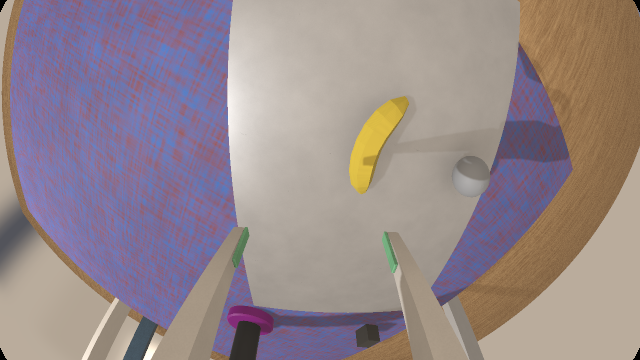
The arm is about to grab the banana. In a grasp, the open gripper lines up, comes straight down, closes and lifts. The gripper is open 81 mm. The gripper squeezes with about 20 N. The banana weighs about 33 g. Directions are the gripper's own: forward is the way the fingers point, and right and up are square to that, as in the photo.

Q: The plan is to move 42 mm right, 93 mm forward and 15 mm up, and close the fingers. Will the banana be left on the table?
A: No
